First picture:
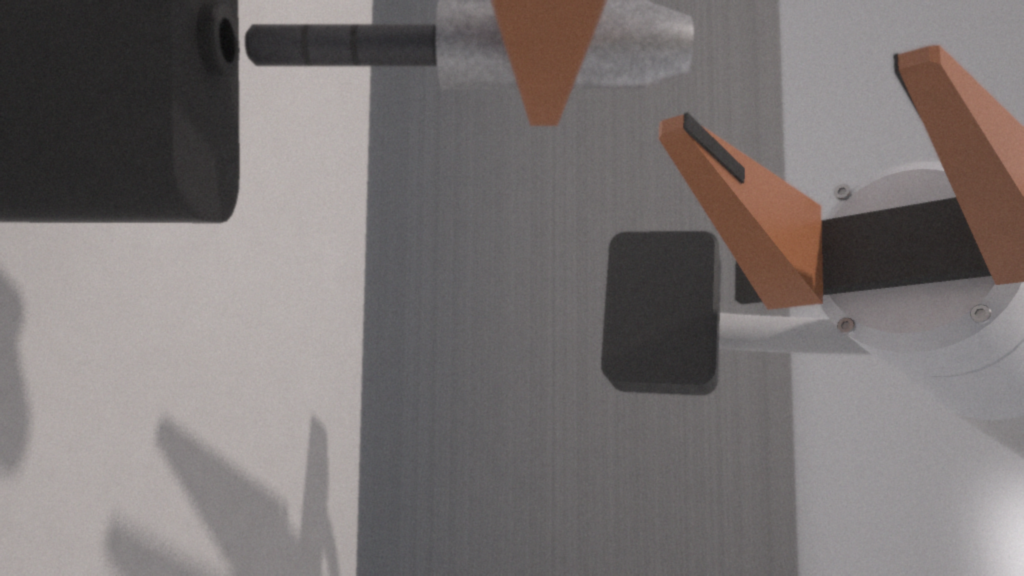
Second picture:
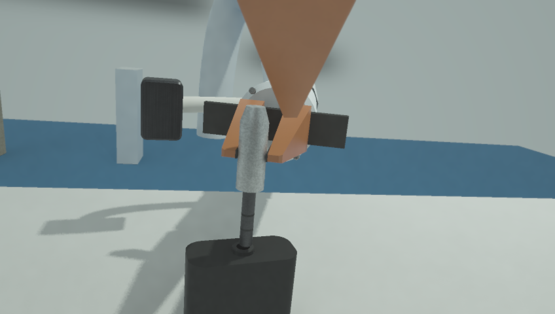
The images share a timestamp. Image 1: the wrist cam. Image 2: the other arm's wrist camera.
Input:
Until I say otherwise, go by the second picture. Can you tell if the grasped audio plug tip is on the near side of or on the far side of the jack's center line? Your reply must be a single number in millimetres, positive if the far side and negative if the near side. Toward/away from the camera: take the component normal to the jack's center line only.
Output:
-3.1

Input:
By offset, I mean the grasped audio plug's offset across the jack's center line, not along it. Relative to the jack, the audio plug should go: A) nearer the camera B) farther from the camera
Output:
B
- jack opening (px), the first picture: (227, 40)
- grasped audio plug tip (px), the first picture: (249, 45)
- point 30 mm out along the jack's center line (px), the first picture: (423, 40)
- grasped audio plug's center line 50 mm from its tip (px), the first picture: (569, 45)
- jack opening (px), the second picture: (243, 246)
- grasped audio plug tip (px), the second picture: (245, 245)
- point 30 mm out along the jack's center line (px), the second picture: (247, 189)
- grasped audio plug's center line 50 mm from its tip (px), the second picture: (252, 146)
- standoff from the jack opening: 2.3 mm
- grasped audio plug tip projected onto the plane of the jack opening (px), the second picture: (245, 249)
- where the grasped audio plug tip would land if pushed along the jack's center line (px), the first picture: (234, 45)
